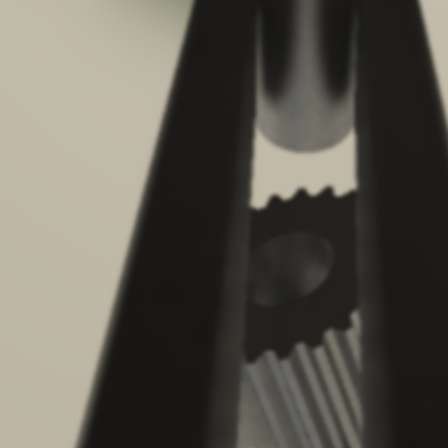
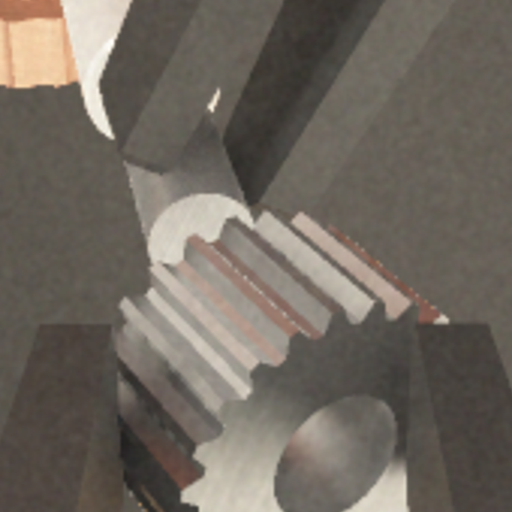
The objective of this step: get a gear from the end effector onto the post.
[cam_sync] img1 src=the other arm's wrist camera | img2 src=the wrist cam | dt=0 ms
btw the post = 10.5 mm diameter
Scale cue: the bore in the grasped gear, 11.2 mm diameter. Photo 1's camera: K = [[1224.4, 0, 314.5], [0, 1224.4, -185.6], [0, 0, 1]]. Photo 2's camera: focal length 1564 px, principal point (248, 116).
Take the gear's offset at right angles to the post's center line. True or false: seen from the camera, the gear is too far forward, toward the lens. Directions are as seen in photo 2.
True

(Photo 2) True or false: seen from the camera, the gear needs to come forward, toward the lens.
False

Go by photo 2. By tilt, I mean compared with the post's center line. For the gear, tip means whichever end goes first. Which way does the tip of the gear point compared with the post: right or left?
Left

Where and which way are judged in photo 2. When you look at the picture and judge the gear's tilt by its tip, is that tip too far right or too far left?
The tip is too far left.

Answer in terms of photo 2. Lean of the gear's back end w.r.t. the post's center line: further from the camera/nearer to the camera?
further
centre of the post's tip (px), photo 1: (305, 116)
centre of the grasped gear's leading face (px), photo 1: (285, 267)
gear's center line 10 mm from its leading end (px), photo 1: (311, 334)
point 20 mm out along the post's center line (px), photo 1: (303, 247)
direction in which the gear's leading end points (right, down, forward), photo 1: [-0.28, -0.90, -0.34]
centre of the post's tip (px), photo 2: (202, 241)
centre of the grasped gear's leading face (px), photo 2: (234, 356)
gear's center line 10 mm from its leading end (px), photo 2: (299, 422)
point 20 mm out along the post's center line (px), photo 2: (242, 364)
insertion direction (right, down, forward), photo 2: [-0.20, -0.45, 0.87]
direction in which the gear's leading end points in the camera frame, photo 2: [-0.52, -0.40, 0.76]
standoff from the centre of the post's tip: 22 mm
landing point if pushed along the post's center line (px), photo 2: (191, 223)
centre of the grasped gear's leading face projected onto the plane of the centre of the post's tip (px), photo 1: (286, 125)

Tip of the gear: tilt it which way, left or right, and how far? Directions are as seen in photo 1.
17° to the right

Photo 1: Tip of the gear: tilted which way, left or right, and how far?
17° to the left

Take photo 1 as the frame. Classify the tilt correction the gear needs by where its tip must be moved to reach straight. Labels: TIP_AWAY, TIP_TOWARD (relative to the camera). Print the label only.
TIP_TOWARD

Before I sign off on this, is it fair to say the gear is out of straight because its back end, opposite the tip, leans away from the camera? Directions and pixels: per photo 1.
No

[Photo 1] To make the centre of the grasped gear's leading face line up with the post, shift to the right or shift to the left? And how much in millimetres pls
right, 2 mm

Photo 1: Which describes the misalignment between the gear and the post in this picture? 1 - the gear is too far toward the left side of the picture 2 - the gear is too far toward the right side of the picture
1
